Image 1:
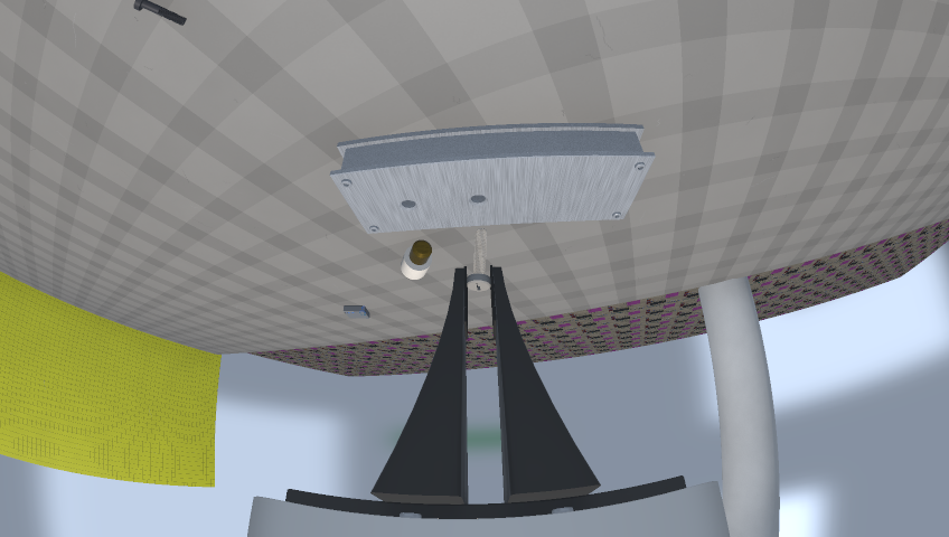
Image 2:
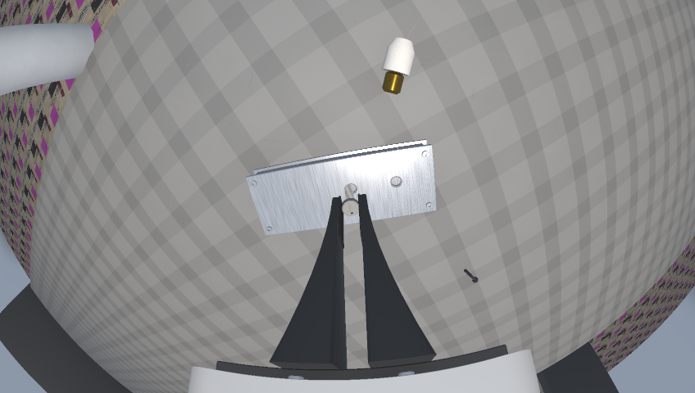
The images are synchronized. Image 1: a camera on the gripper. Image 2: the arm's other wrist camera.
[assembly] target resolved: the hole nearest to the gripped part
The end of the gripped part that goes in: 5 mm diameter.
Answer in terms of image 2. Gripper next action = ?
Swing the gripped part's tail end 5° left and 3° closer to the camera, pivoting on its leading end. Shift the gripped part 1.9 mm right and 5.4 mm farther from the camera. Then push it straight in.
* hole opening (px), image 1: (478, 200)
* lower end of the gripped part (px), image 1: (481, 231)
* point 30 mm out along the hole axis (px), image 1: (480, 264)
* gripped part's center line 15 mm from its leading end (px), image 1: (479, 262)
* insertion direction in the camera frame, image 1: [-0.03, -0.91, 0.41]
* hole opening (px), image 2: (351, 189)
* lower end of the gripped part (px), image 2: (348, 188)
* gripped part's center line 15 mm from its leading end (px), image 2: (349, 199)
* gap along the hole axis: 12.1 mm
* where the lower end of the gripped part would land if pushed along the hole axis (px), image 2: (348, 181)
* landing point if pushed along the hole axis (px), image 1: (480, 207)
